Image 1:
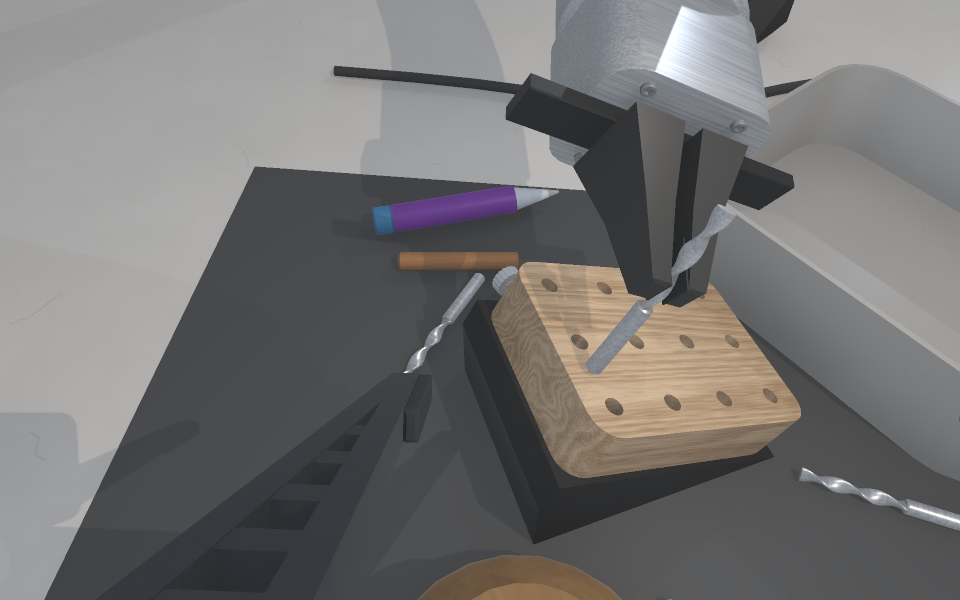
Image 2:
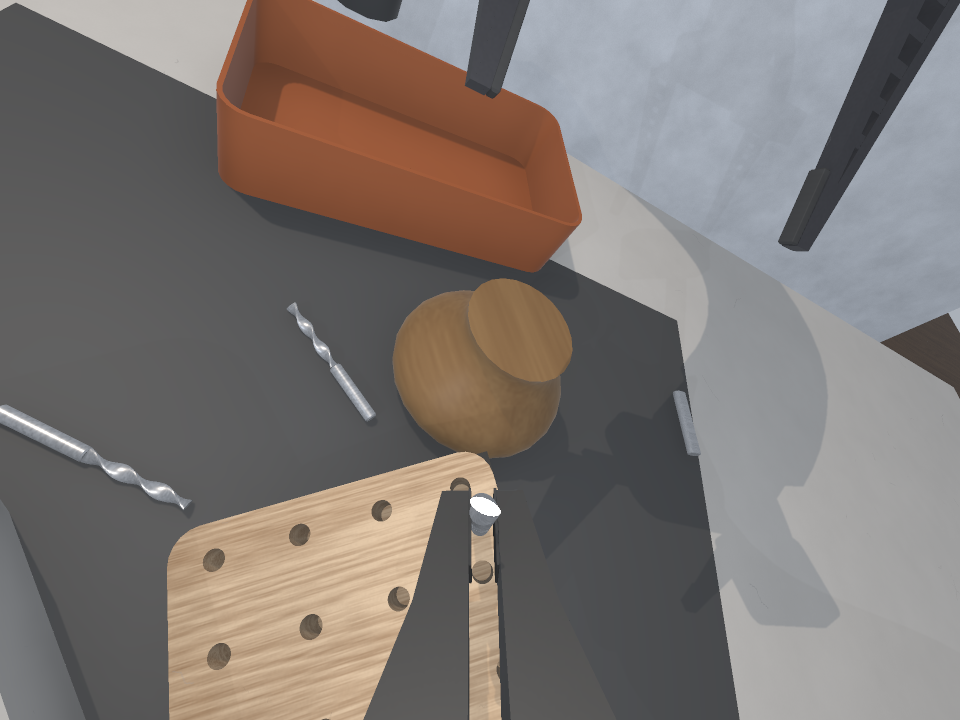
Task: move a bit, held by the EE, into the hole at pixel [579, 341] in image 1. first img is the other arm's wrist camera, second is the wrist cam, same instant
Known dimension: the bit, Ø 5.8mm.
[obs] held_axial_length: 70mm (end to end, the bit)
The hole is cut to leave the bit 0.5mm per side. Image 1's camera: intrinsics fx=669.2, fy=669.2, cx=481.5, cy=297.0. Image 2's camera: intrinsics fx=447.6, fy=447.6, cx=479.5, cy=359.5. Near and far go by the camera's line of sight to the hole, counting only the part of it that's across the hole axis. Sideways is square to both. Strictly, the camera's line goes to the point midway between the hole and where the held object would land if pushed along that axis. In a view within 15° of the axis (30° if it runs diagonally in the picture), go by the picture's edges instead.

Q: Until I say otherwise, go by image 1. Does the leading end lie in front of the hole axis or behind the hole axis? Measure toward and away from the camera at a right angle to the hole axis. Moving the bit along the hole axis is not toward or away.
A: in front
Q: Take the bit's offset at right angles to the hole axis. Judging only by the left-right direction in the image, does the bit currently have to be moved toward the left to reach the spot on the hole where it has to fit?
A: Yes
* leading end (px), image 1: [592, 368]
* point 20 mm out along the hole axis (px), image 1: [610, 303]
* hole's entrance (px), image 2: [482, 572]
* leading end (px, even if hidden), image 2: [480, 526]
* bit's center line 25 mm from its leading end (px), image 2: [481, 521]
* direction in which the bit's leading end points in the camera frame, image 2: [-0.01, 0.39, 0.92]
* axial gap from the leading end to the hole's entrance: 2 mm
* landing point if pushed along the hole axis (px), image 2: [479, 526]
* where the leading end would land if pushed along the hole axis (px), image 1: [589, 372]
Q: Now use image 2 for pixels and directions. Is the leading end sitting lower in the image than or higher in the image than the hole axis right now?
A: higher
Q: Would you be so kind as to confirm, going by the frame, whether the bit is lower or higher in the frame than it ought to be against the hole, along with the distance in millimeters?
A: Higher, 13 mm
